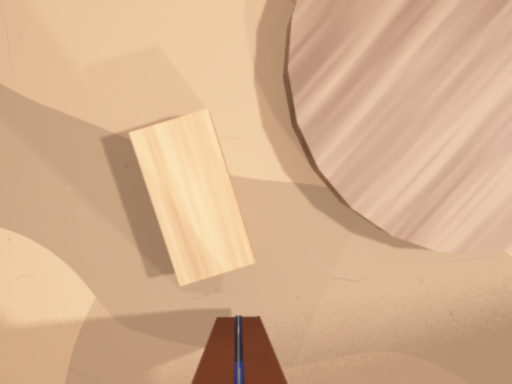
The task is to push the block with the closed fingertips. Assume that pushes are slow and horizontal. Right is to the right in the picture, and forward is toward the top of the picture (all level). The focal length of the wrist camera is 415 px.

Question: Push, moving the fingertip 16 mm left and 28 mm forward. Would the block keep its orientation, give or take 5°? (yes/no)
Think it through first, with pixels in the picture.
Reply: The push goes from (238, 330) to (190, 249).
In the picture, it goes mostly up.
The center of mass is at (196, 196).
The push's line passes left of the center of mass.
Pushing up, left of the center of mass, turns it clockwise.
Answer: no
